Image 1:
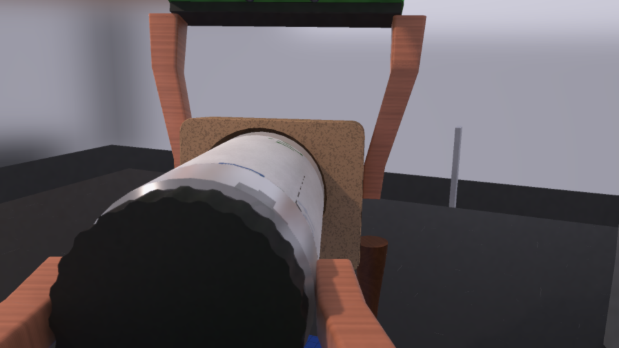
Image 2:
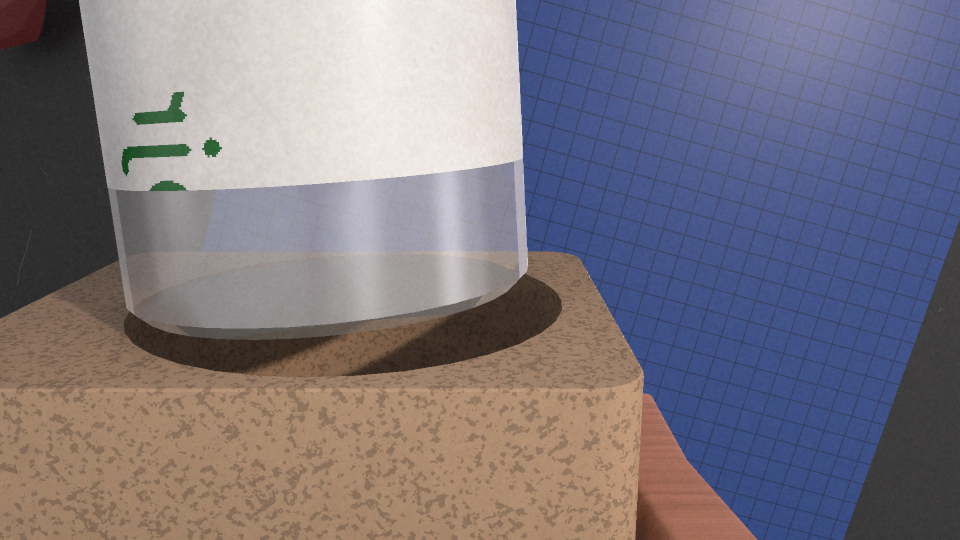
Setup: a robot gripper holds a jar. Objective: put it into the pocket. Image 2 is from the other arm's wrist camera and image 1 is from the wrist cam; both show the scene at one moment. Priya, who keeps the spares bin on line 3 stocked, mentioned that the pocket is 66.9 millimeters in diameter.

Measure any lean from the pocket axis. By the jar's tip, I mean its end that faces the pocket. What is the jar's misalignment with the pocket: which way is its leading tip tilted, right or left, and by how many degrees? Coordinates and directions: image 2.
Right, 3 degrees
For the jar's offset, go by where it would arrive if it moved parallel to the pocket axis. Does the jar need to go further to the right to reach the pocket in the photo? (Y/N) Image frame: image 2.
Y
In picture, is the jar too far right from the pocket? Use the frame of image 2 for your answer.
No
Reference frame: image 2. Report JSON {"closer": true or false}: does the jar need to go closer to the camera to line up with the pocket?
{"closer": false}
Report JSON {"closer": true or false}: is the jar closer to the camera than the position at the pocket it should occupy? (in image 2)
{"closer": true}
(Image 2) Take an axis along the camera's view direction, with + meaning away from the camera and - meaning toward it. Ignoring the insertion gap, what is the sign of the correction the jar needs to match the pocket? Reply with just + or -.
+
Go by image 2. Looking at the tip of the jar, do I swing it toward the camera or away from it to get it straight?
Away
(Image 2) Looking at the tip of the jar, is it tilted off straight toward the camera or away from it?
Toward
